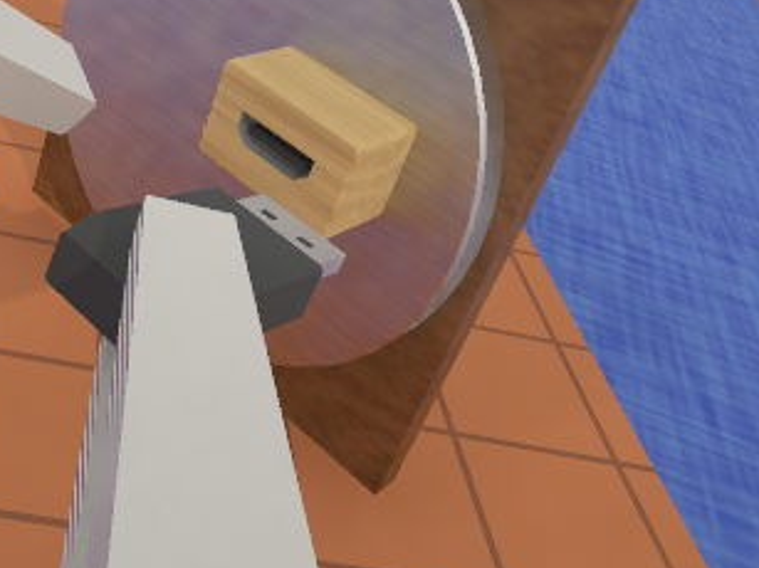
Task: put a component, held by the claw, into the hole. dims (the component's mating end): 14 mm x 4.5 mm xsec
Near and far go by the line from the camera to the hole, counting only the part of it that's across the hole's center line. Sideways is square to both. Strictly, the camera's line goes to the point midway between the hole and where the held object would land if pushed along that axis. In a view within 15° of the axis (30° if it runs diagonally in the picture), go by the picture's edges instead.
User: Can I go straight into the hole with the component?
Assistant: Not yet. Swing the component's tail end 4 deg down in the image and 6 deg farther from the camera, pivoting on its tip. Shift the component 12.6 mm up in the image and 12.1 mm farther from the camera. Then push it straight in.
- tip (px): [298, 237]
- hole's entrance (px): [272, 149]
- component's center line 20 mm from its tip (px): [203, 266]
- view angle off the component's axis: 35 deg
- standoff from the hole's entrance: 15.9 mm
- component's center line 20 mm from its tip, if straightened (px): [195, 282]
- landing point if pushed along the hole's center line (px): [366, 207]
